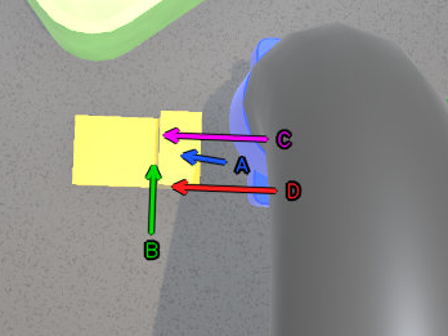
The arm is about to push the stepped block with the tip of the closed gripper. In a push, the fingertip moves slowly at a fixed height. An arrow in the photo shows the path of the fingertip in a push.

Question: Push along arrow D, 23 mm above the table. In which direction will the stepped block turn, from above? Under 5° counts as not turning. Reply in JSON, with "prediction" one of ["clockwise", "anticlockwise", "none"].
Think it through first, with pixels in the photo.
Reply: The push goes from (274, 190) to (174, 186).
In the photo, it goes mostly left.
The center of mass is at (155, 151).
The push's line passes below the center of mass.
Pushing left, below the center of mass, turns it clockwise.
Answer: {"prediction": "clockwise"}
